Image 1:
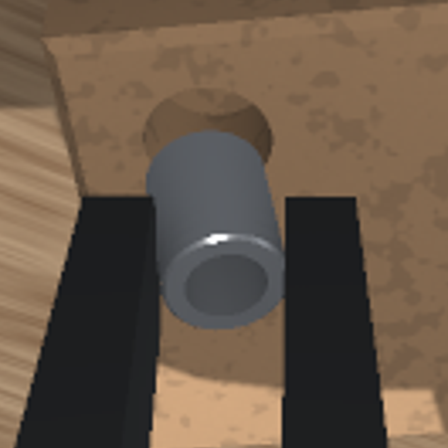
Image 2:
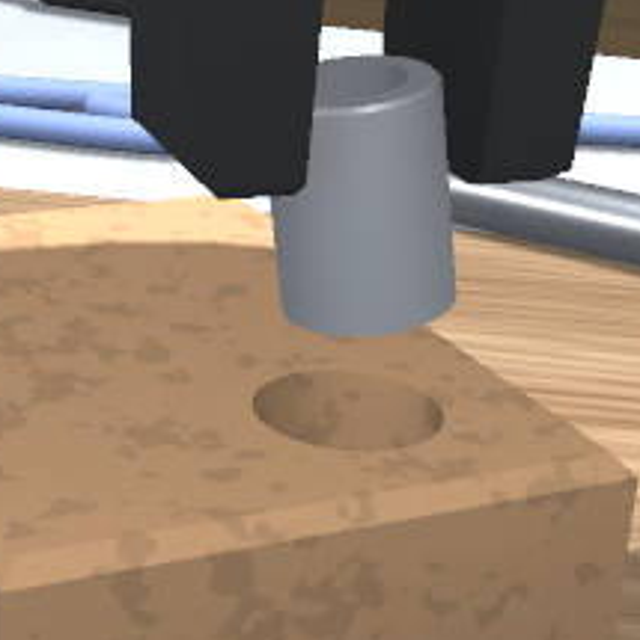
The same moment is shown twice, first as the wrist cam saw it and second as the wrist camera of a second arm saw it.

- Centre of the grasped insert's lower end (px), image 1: (205, 179)
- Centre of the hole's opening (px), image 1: (207, 140)
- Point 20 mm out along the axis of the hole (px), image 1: (198, 267)
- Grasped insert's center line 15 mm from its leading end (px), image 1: (225, 280)
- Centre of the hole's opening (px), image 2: (347, 408)
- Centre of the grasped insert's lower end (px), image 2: (368, 299)
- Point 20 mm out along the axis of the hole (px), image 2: (370, 141)
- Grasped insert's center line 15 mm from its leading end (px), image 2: (349, 91)
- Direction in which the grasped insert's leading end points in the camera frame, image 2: [0.12, 0.92, 0.36]
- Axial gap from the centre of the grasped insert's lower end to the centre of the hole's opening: 9 mm
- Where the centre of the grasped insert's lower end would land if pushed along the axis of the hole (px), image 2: (357, 422)
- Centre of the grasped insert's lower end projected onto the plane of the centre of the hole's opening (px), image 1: (209, 123)
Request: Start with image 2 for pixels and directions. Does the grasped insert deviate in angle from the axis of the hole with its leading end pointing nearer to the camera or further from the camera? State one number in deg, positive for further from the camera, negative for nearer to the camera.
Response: 4
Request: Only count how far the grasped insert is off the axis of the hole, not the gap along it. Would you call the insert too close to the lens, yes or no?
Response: Yes
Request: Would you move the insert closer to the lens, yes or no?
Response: No
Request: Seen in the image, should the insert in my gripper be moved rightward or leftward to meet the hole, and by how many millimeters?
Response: Leftward, 1 mm
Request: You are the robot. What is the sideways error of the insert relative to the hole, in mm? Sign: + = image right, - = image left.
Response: +1 mm
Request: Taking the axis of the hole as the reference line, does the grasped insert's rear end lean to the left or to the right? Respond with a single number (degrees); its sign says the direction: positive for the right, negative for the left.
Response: -9
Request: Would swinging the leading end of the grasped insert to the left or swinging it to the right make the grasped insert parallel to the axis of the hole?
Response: Left
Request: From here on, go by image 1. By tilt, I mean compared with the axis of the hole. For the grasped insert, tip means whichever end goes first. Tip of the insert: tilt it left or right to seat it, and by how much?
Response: Right by 10°
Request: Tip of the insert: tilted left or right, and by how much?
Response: Left by 10°
